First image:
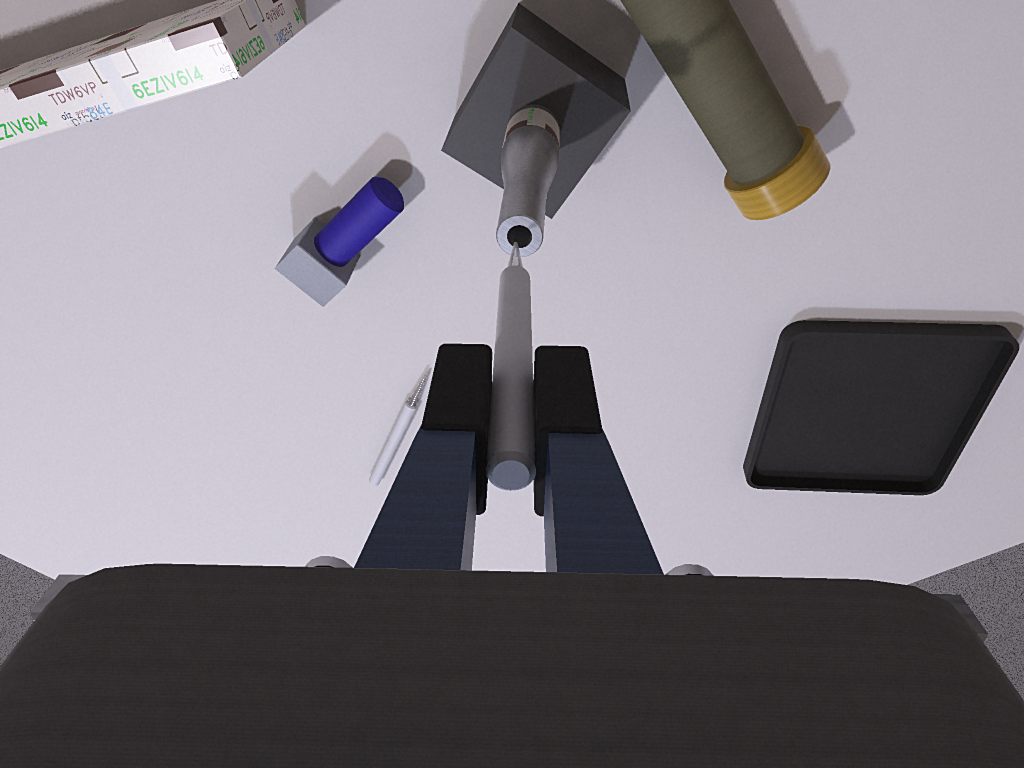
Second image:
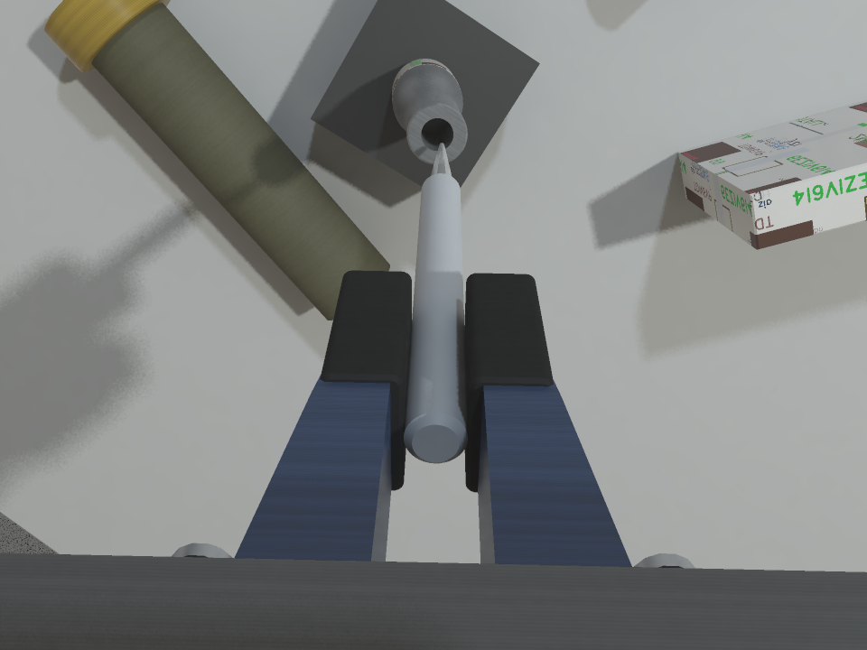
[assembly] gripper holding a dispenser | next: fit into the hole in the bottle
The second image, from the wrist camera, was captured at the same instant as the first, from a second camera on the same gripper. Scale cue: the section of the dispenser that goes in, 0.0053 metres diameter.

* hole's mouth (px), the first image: (519, 236)
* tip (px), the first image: (515, 243)
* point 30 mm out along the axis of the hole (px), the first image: (512, 293)
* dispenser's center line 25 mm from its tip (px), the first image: (514, 277)
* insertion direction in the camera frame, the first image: [0.07, -0.64, 0.77]
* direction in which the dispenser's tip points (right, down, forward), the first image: [0.01, -0.51, 0.86]
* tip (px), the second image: (441, 145)
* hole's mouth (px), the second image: (437, 134)
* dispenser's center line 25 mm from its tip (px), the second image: (440, 188)
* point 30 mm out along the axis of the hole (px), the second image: (444, 159)
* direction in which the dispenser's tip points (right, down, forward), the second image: [0.01, -0.51, 0.86]
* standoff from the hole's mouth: 0.0064 m
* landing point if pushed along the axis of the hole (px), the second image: (440, 140)
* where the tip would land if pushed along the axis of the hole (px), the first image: (517, 232)

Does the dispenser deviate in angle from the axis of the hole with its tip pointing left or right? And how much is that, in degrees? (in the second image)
3° right

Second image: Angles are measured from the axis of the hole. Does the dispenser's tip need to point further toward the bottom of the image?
Yes

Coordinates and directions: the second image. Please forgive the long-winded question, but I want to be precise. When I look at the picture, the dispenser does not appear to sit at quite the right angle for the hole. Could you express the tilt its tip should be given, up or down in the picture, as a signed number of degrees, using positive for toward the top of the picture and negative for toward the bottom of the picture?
-9°

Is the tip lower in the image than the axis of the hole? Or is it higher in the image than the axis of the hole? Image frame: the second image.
lower

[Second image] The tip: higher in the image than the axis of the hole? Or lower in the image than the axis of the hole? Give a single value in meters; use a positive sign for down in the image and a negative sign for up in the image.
0.0012
